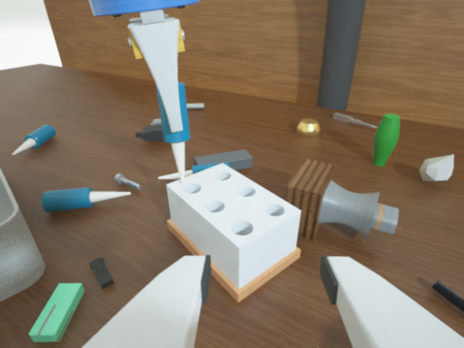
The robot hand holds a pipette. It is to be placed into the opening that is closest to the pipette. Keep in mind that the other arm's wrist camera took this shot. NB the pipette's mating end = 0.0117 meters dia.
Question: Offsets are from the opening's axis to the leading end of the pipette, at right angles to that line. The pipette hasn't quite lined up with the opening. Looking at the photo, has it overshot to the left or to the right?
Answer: It has overshot to the left.
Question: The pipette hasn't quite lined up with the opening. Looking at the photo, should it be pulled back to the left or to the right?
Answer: It should be pulled back to the right.
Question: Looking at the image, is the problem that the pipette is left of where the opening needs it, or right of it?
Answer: It's left of it.
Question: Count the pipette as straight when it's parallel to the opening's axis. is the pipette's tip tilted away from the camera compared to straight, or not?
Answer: no
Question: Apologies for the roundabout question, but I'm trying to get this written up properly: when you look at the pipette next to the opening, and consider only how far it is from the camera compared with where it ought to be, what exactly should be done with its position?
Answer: Move it closer to the camera
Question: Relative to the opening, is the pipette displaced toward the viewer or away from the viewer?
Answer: Away from the viewer
